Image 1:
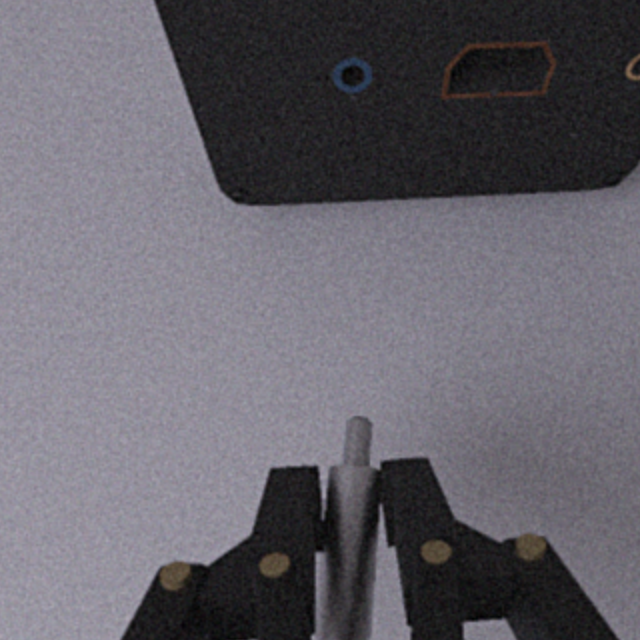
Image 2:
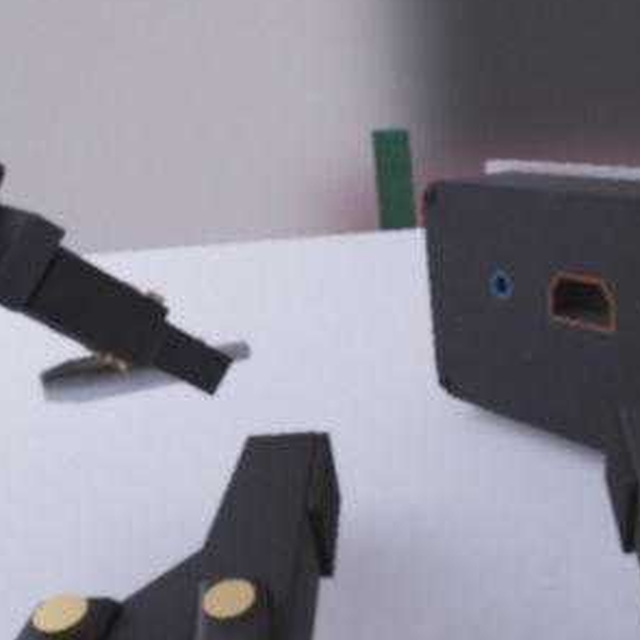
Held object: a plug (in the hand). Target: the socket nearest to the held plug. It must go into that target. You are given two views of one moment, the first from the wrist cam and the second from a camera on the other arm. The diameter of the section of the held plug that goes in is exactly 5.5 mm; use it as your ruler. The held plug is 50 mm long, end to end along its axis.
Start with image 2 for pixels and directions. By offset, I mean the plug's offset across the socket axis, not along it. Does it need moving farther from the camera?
No.
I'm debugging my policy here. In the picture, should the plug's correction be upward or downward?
Upward
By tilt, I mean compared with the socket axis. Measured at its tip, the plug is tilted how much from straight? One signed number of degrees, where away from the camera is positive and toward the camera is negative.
-8.1°
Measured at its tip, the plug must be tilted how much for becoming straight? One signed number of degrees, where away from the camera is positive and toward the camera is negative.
+8.1°
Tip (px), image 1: (359, 419)
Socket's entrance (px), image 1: (352, 76)
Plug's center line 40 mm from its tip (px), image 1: (343, 619)
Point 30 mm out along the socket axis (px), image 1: (362, 186)
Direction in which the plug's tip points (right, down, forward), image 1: [0.07, -0.97, 0.24]
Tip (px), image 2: (248, 349)
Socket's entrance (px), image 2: (501, 285)
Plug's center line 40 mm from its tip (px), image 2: (85, 379)
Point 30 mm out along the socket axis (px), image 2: (422, 302)
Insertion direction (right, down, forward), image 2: [0.76, -0.26, 0.60]
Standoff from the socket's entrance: 82.9 mm
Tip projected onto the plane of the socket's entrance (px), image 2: (492, 293)
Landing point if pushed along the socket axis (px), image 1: (334, 88)
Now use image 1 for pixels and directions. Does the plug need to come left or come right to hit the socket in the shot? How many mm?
Right, 4.6 mm
